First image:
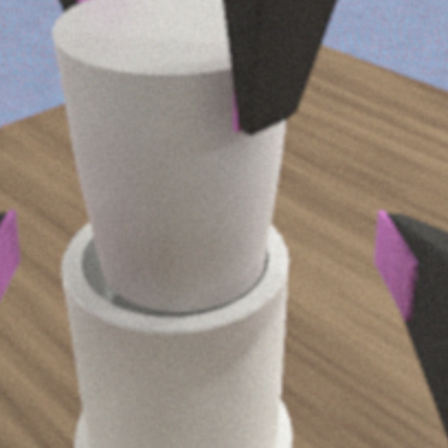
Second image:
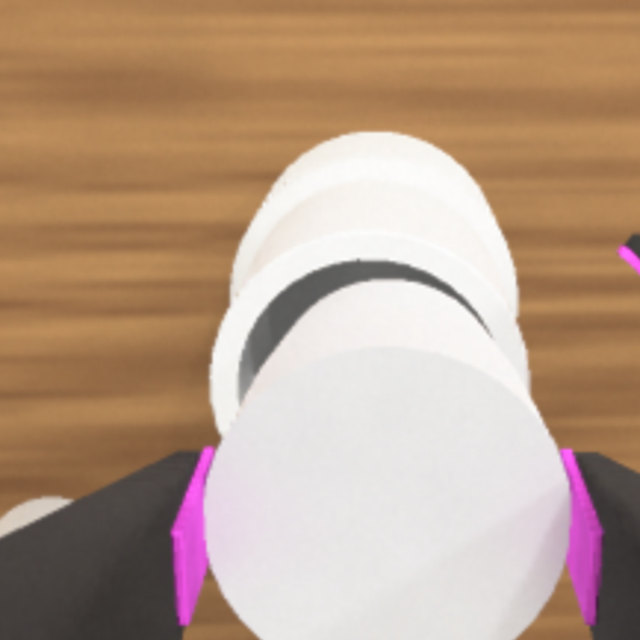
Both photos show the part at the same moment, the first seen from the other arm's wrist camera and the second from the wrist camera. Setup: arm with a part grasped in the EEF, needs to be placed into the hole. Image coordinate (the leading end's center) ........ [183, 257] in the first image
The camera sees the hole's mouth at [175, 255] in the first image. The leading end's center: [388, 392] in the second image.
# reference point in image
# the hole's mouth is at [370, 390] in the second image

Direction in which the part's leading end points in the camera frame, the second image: [-0.03, -0.37, 0.93]
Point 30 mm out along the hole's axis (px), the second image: [366, 473]
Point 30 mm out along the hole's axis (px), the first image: [168, 104]
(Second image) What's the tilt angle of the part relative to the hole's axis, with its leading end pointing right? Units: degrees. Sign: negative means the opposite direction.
0
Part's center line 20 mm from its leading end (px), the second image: [388, 445]
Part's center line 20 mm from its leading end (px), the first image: [179, 160]
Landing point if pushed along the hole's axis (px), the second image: [388, 391]
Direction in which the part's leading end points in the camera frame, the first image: [0.00, 0.81, 0.59]
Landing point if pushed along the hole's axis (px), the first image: [183, 261]
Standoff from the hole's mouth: 1 mm
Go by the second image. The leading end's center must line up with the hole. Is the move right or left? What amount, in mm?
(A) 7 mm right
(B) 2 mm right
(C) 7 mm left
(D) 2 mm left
D
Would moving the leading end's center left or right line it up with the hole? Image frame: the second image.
Left
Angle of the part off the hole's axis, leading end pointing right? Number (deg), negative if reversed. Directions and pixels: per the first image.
0
